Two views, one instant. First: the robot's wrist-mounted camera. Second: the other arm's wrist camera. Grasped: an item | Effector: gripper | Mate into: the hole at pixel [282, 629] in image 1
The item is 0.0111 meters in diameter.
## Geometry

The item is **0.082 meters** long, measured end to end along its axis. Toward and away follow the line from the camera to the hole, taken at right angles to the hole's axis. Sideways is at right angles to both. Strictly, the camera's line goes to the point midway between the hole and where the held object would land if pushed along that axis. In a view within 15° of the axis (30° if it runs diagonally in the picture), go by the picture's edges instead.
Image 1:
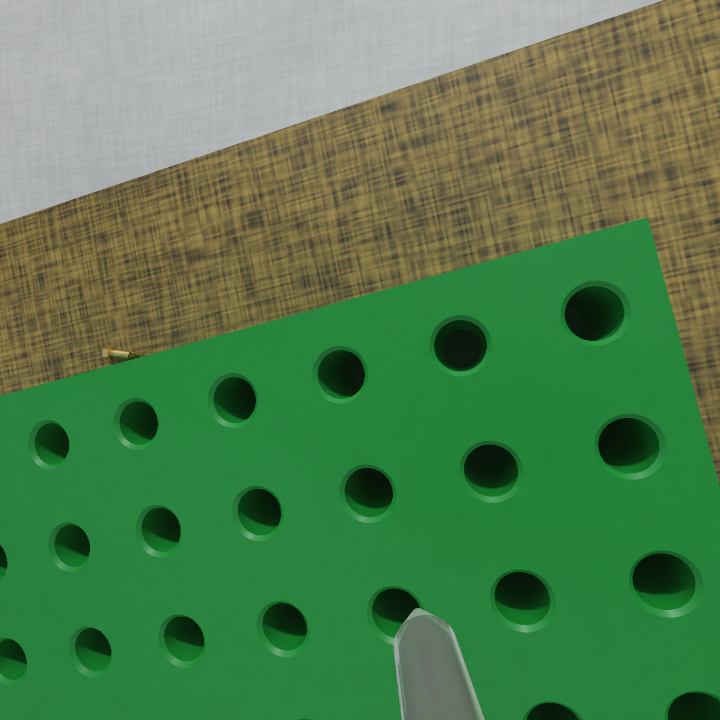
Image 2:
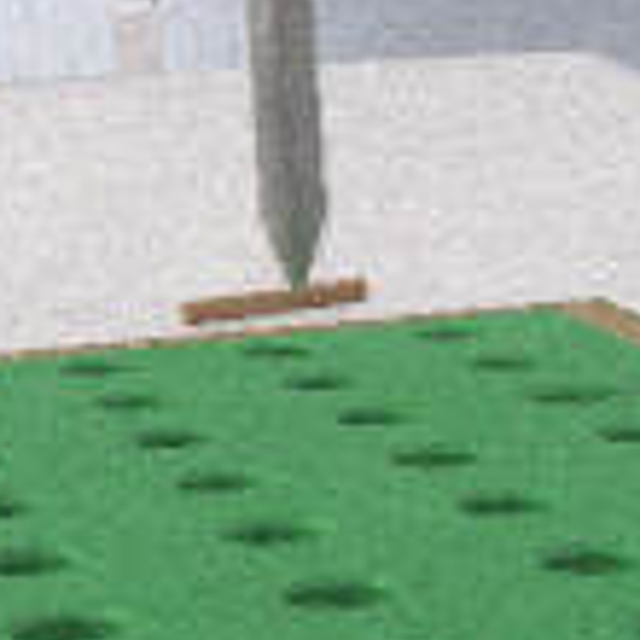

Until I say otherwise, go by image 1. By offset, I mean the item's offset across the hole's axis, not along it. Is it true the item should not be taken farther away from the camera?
No
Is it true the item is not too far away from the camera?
Yes
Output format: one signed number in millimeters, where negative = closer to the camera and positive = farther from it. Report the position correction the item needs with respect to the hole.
30.2
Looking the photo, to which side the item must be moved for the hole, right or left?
Left
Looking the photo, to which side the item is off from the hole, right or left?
Right
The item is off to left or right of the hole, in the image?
Right
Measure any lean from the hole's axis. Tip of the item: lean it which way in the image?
Right
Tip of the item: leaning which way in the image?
Left
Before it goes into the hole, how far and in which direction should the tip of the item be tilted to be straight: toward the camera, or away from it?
6° toward the camera
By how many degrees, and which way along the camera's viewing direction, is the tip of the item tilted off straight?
6° away from the camera
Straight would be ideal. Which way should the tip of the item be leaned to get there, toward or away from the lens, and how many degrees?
Toward the lens, 6°
